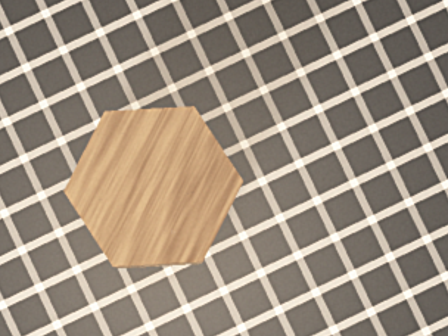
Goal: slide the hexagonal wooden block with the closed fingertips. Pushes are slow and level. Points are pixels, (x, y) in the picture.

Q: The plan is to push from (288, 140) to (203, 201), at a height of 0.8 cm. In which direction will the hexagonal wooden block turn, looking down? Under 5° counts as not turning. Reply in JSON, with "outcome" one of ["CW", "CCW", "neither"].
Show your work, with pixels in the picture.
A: In the picture, it goes mostly left.
The center of mass is at (154, 190).
The push's line passes below the center of mass.
Pushing left, below the center of mass, turns it clockwise.
Answer: {"outcome": "CW"}
